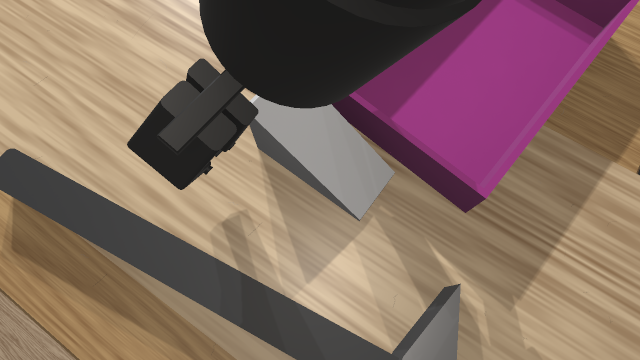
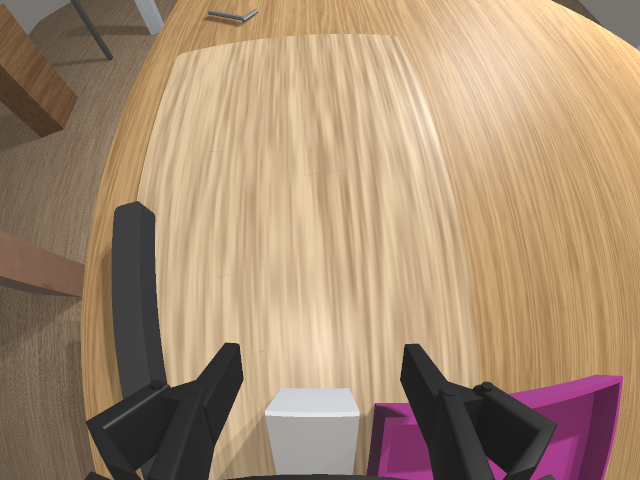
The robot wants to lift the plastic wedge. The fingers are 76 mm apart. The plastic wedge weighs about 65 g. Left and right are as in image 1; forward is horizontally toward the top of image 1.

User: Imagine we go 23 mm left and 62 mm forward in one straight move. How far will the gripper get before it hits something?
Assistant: All the way
